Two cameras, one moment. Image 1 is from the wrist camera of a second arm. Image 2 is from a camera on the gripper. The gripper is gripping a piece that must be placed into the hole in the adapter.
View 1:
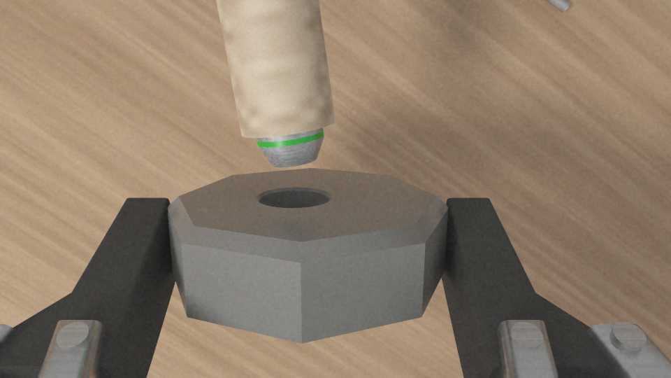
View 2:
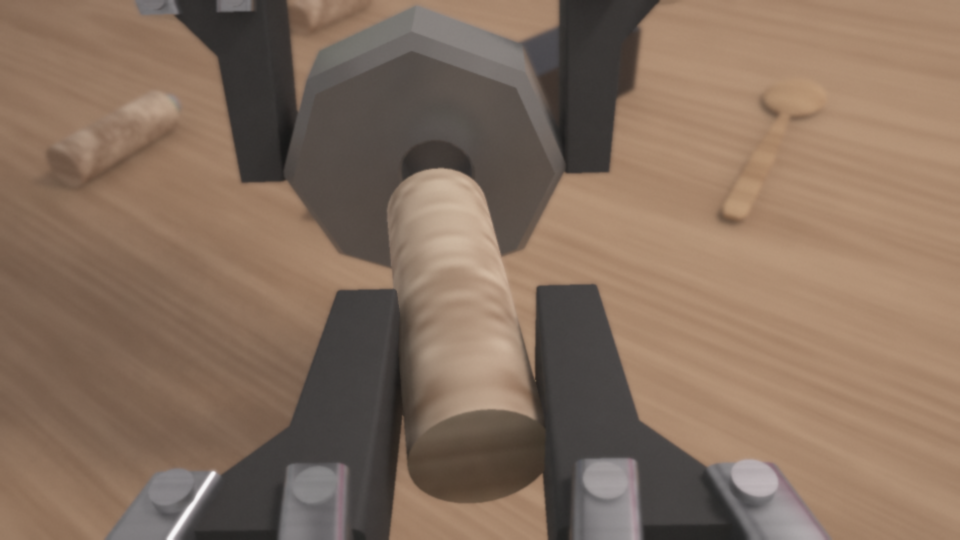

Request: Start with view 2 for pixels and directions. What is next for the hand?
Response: Swing the piece's rear end 8° left, pivoting on its tip. Then push it straight in.
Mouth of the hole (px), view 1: x=294, y=196
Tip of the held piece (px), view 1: x=294, y=161
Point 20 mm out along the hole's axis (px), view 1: x=292, y=95
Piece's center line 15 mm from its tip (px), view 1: x=281, y=84
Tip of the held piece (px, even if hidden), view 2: x=433, y=192
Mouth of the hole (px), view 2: x=436, y=174
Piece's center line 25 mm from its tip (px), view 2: x=447, y=273
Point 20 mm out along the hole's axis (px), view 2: x=431, y=233
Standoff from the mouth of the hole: 7 mm
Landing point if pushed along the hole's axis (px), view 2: x=435, y=172
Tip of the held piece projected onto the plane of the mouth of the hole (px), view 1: x=294, y=197
